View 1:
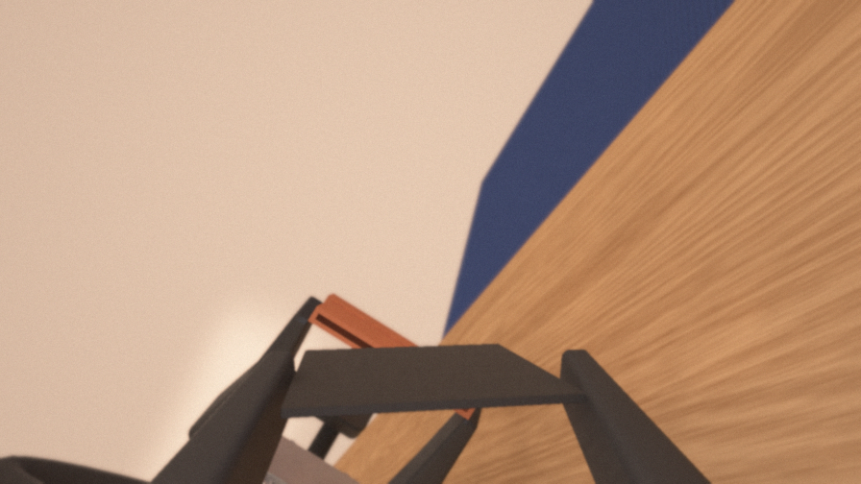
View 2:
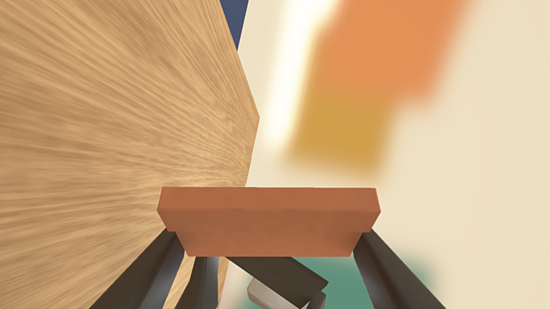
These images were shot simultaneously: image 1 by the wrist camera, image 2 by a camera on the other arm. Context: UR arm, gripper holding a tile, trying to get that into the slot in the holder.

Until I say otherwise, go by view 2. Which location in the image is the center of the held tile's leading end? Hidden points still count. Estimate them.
(269, 244)

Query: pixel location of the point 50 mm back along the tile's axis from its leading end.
(260, 271)

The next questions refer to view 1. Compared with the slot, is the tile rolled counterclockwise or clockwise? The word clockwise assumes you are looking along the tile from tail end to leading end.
Counterclockwise

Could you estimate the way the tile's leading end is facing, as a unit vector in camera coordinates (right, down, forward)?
[-0.16, 0.02, 0.99]

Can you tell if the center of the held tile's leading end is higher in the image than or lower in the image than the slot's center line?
Higher

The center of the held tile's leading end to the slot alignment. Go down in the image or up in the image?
Down

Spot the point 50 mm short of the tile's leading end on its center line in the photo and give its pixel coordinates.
(427, 384)

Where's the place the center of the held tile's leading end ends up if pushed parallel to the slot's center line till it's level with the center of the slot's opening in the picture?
(404, 342)

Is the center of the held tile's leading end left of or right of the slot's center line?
Right

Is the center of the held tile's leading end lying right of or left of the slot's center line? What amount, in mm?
Right, 5 mm

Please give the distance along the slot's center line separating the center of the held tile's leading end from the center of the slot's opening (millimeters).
17 mm

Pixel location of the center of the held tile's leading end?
(404, 349)

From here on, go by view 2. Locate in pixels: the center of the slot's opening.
(269, 249)

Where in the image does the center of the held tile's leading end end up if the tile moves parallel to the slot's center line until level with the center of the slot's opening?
(270, 230)

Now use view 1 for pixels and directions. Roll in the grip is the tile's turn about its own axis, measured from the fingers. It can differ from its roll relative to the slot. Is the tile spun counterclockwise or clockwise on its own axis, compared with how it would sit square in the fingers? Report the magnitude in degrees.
0°

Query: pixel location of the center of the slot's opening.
(392, 363)

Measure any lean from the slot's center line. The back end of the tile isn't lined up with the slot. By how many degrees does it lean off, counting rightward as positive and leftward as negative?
+7°

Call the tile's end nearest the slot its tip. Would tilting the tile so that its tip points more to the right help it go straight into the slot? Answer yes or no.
yes

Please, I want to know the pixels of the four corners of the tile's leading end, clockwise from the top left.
(307, 349), (496, 343), (496, 349), (307, 356)

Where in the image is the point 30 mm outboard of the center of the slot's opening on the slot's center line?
(389, 381)

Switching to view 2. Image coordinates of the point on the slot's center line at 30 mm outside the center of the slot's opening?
(269, 271)

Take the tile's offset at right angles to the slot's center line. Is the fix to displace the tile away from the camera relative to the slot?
No

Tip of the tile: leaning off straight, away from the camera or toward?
Toward

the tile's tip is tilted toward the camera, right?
yes
